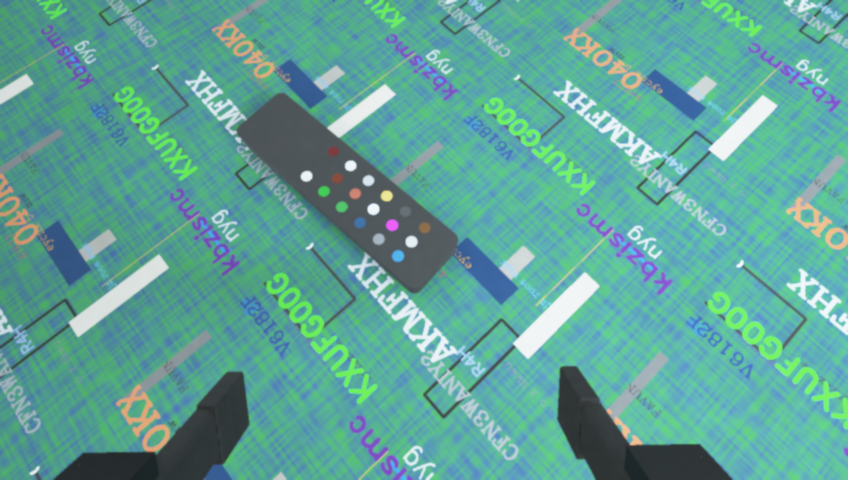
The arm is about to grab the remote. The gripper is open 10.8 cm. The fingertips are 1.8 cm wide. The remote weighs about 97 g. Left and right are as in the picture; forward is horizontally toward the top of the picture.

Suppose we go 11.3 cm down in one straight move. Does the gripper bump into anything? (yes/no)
yes
